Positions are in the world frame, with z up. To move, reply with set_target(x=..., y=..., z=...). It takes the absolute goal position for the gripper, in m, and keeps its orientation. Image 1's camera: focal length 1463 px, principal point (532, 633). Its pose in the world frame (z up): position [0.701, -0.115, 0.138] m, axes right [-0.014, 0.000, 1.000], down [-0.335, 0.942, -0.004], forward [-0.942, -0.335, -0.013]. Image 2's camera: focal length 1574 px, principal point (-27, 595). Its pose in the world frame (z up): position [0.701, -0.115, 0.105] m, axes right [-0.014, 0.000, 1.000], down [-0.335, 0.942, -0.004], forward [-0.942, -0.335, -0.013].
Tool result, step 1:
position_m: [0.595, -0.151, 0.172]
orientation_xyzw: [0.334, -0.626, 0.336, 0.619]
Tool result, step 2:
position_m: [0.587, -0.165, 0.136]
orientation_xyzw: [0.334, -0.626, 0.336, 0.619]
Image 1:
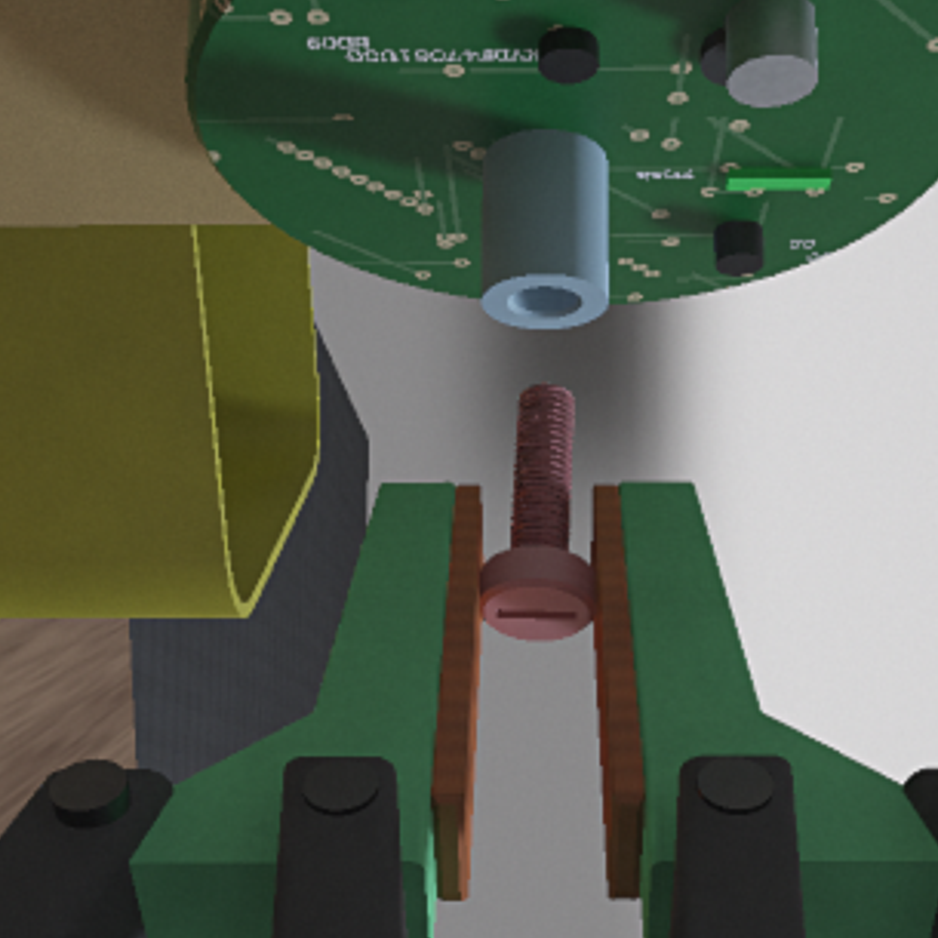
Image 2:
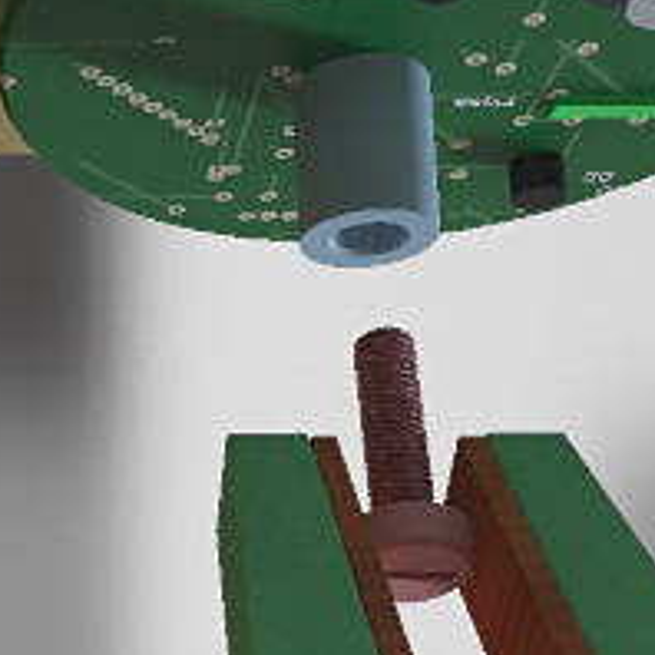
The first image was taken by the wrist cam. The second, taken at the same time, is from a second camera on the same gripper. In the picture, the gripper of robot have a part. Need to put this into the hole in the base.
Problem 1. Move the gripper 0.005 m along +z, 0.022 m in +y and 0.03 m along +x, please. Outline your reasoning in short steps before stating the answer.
Now at [0.587, -0.165, 0.136]
Move by [0.030, 0.022, 0.005]
x: 0.587 + 0.030 = 0.617
y: -0.165 + 0.022 = -0.143
z: 0.136 + 0.005 = 0.141
Final answer: set_target(x=0.617, y=-0.143, z=0.141)

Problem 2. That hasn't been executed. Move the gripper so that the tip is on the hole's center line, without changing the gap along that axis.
set_target(x=0.585, y=-0.165, z=0.136)
